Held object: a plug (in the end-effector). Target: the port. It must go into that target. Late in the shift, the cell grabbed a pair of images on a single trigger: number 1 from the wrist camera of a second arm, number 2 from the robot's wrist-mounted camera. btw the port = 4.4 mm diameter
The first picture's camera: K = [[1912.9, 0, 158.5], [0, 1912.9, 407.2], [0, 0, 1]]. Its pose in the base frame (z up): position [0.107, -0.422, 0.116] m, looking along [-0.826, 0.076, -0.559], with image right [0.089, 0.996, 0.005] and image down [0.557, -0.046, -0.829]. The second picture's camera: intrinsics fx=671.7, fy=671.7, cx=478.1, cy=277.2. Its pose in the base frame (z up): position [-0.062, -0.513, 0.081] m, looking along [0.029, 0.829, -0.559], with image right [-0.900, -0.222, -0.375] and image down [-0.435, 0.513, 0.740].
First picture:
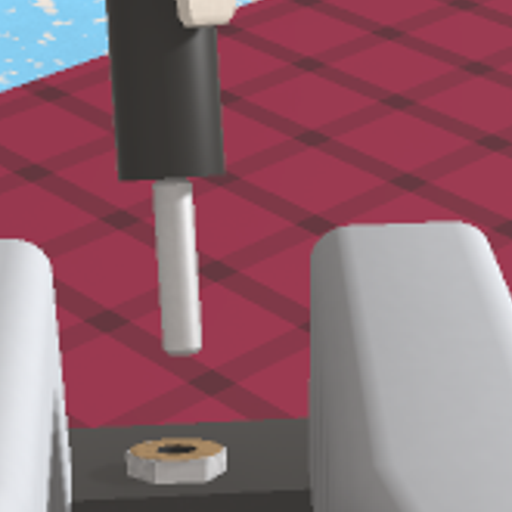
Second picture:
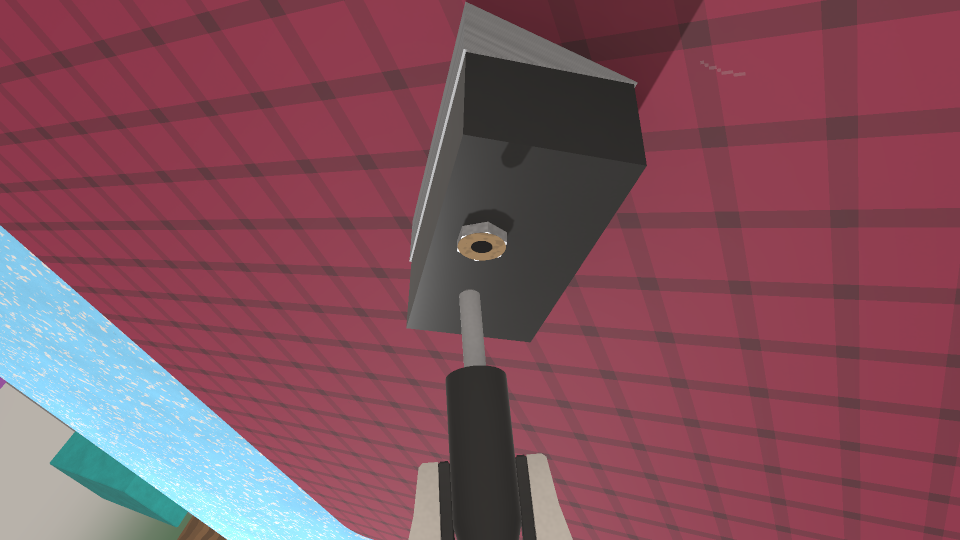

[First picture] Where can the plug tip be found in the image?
x=183, y=353
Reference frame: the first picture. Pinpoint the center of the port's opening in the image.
x=176, y=449
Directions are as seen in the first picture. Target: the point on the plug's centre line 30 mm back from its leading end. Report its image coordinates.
x=163, y=58
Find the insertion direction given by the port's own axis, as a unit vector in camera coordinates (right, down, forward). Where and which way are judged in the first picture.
[0.03, 0.98, 0.21]
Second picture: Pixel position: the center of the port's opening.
x=481, y=246
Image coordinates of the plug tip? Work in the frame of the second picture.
x=469, y=292
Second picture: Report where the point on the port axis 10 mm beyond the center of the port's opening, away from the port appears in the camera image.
x=481, y=289
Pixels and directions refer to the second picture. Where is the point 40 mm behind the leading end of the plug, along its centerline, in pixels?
x=485, y=504
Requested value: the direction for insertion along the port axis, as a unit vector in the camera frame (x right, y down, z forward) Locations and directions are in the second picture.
[0.01, -0.85, 0.53]
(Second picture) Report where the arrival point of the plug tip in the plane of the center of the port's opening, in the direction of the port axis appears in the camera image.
x=470, y=247
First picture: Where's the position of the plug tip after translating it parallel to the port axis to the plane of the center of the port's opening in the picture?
x=185, y=454
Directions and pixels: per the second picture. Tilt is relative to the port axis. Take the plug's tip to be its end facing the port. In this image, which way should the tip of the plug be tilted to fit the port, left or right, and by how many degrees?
Right, 5 degrees
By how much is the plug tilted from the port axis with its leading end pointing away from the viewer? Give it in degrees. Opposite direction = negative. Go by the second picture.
+1
